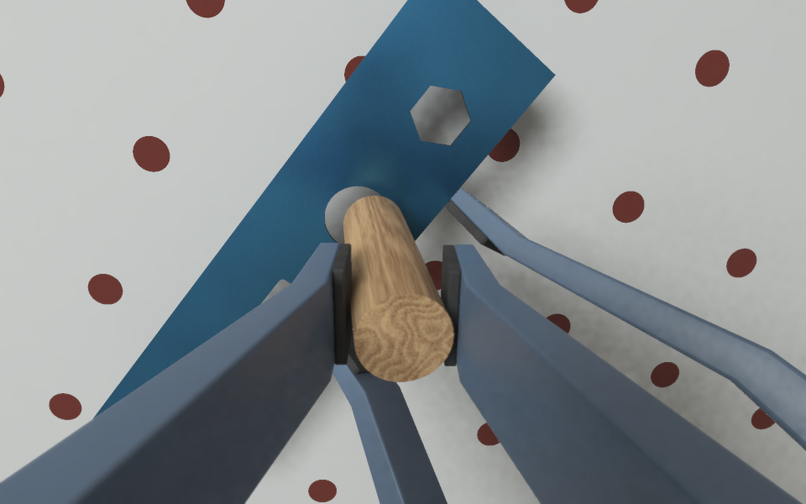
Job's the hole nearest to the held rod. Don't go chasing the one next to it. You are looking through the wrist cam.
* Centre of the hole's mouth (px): [357, 219]
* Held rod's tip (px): [373, 225]
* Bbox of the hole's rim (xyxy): [324, 186, 391, 250]
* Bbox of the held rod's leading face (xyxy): [343, 195, 404, 253]
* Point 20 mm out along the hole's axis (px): [357, 237]
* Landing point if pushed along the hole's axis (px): [373, 217]
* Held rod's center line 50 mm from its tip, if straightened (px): [377, 289]
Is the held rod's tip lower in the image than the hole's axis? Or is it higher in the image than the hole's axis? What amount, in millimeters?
Higher, 0.5 mm
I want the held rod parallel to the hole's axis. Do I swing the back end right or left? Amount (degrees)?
Left, 4 degrees
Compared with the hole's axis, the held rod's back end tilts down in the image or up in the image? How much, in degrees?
Down, 2 degrees
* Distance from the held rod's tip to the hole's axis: 4.8 mm
